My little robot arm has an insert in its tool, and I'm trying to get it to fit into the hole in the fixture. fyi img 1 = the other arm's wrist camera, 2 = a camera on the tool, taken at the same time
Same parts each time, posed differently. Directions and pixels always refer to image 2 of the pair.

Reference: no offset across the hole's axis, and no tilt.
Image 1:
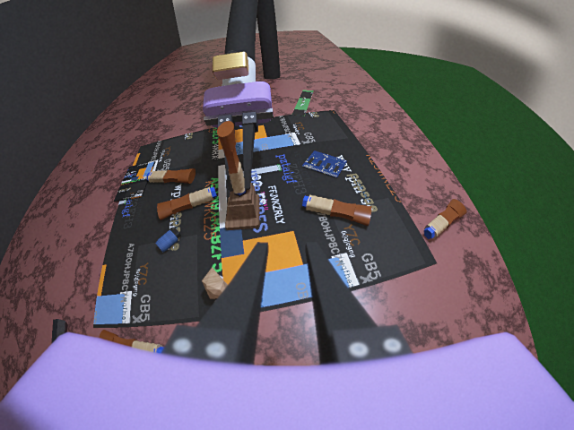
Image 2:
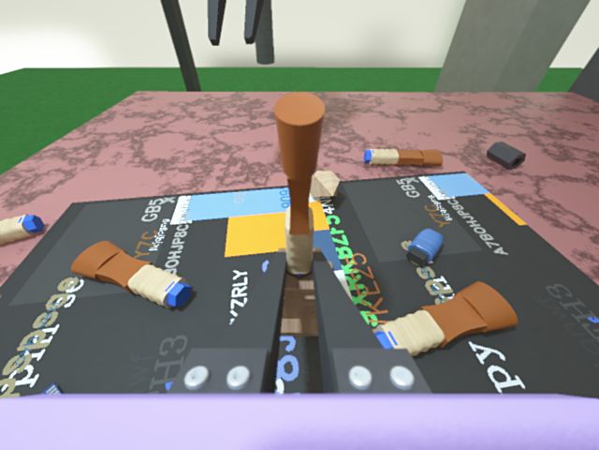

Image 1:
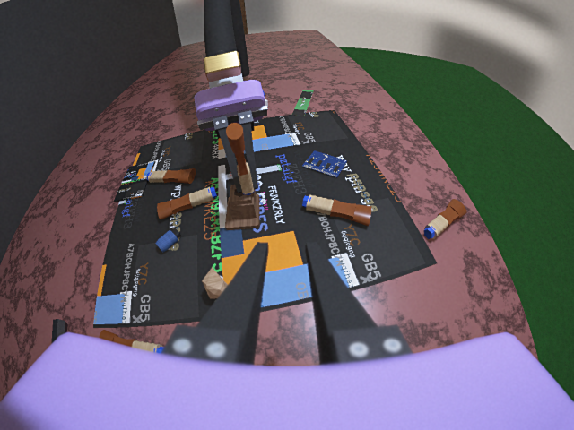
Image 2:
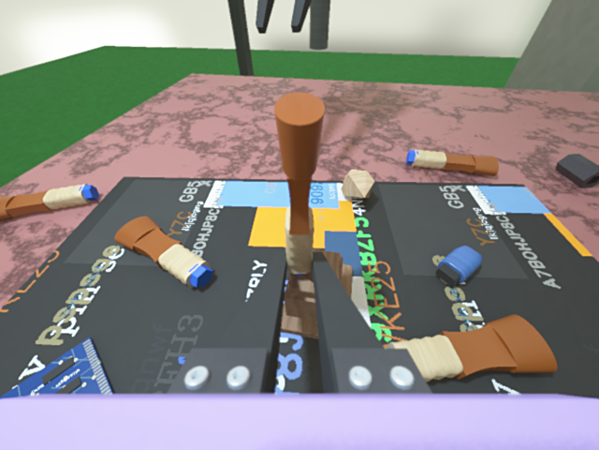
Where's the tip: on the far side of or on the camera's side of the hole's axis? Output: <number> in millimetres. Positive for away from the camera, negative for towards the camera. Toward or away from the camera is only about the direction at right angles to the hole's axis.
2

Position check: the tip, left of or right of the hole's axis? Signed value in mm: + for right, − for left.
-9

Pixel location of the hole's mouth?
[315, 269]

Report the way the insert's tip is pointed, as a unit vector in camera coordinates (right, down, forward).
[0.00, 0.72, 0.70]

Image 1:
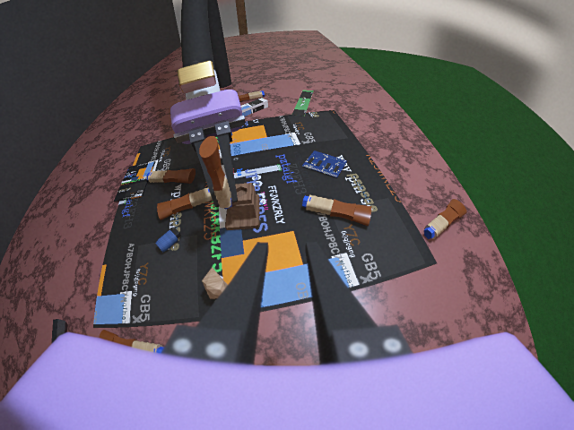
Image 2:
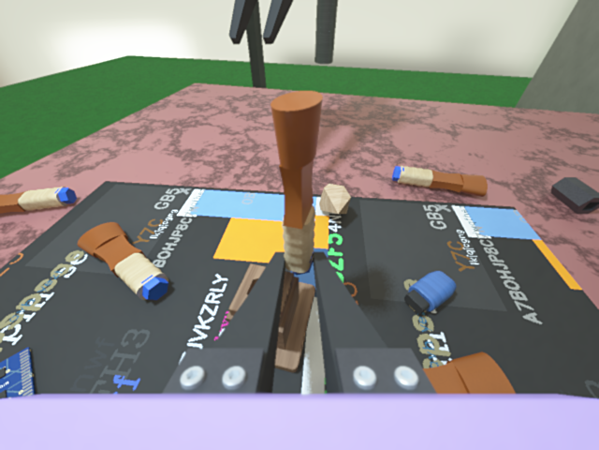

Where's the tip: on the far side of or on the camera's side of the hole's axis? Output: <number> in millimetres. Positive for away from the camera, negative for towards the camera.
12

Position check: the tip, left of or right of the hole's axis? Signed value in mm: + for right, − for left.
21

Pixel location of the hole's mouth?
[263, 289]

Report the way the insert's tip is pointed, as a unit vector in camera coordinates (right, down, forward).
[0.01, 0.78, 0.63]

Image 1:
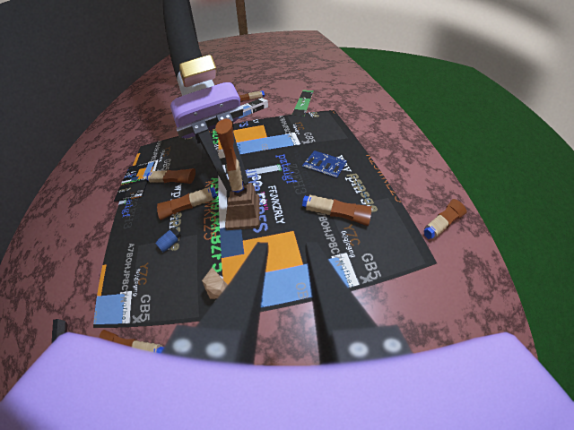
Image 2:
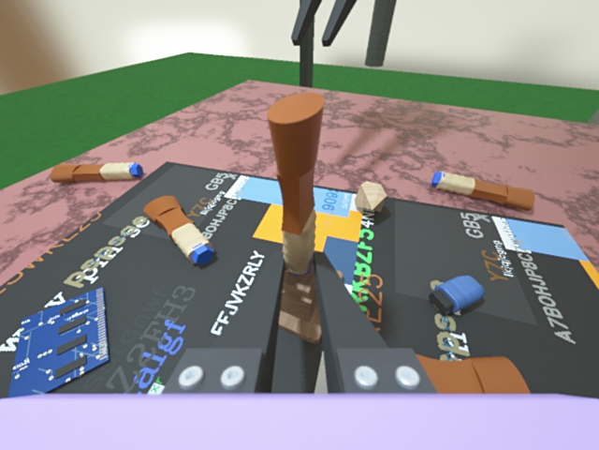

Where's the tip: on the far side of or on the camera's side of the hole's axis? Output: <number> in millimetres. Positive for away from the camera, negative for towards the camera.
-3

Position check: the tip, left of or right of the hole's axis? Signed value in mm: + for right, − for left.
2

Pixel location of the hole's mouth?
[297, 264]

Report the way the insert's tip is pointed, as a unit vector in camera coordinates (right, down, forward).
[0.01, 0.72, 0.69]
